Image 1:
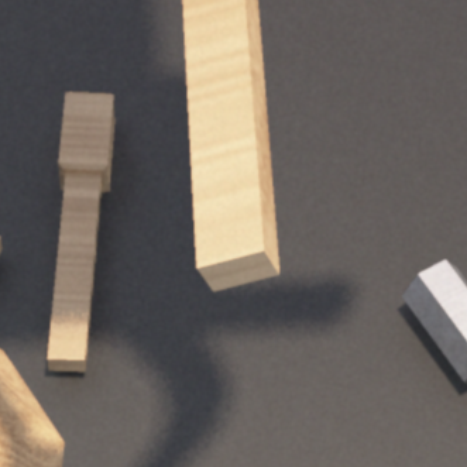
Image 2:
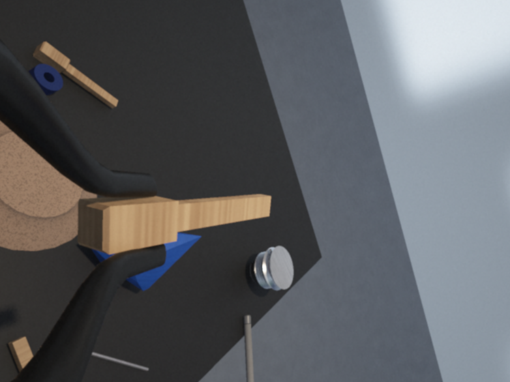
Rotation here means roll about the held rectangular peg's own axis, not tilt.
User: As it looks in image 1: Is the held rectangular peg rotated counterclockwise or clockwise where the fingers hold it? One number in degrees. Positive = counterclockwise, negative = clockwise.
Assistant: 15
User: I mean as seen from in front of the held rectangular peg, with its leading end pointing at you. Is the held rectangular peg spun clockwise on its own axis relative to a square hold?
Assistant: no
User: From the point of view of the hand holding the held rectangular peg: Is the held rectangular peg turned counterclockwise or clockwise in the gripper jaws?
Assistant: clockwise
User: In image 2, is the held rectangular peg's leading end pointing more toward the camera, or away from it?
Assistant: away
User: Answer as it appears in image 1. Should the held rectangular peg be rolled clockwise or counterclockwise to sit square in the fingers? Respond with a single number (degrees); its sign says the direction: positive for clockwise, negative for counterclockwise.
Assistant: 15
